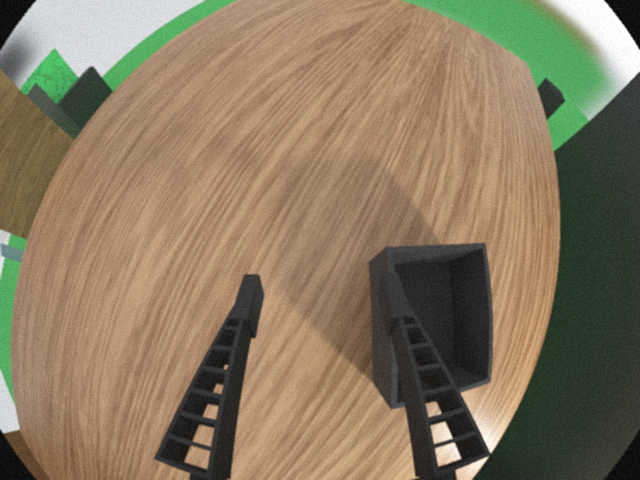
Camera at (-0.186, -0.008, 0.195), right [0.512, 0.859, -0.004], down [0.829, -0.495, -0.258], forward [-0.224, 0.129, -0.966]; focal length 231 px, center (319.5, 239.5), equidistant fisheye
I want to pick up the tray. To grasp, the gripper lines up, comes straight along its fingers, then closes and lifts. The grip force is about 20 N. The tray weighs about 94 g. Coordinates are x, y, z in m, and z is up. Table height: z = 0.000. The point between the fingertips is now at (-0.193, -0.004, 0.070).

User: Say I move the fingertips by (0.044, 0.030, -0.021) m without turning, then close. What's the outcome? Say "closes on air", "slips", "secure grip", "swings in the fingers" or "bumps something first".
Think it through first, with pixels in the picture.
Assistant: Open fingertips: (346, 323) and (438, 315)
Their height above the table: 0.049 m
Way in: clear.
The fingers overlap it by 0.019 m from their tips.
Width at the pads: 0.003 m
Once gripped, the pads press on it head-on.
Weight: about 94 g
Center of mass: (427, 320)
The pads can hold that.
Answer: secure grip
